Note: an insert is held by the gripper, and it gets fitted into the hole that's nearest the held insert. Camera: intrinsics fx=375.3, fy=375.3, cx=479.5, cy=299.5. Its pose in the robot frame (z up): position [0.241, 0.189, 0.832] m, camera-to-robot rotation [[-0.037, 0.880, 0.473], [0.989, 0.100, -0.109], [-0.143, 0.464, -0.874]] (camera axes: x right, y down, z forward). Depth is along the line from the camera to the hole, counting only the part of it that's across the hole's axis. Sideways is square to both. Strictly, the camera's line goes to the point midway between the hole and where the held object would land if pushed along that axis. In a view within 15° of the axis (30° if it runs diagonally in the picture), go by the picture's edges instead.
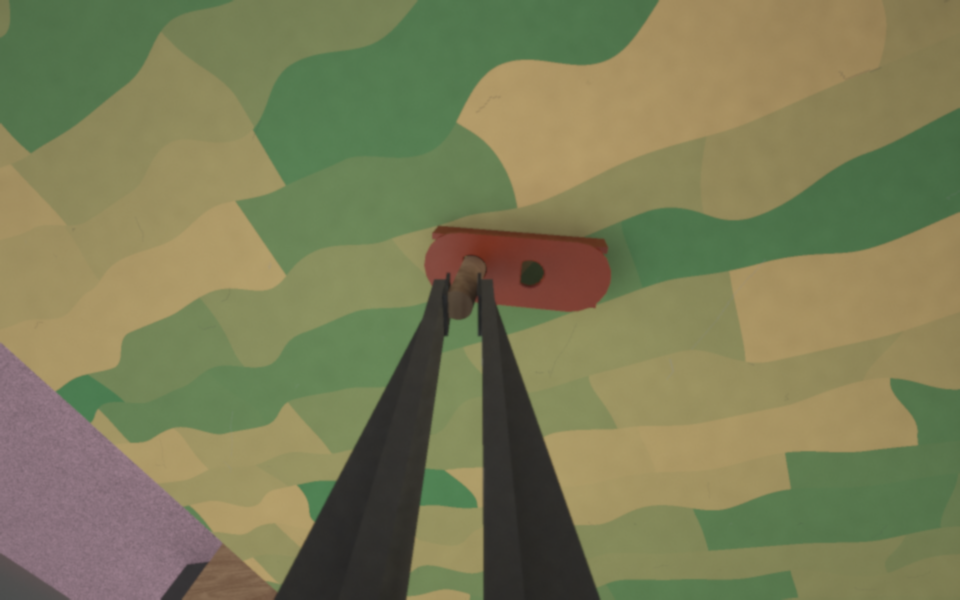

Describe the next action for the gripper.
It's lined up and straight, so slide it straight in.
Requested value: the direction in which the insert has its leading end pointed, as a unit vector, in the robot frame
[0.01, 0.00, -1.00]
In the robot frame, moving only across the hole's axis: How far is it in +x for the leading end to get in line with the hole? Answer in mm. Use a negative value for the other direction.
0.3
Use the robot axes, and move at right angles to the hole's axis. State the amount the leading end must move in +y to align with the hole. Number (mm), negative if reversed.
-0.2
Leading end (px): [472, 268]
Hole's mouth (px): [471, 269]
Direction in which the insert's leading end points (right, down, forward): [0.14, -0.46, 0.88]
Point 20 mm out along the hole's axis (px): [464, 287]
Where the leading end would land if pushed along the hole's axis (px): [472, 268]
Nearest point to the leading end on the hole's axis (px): [471, 269]
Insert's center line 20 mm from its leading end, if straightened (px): [464, 287]
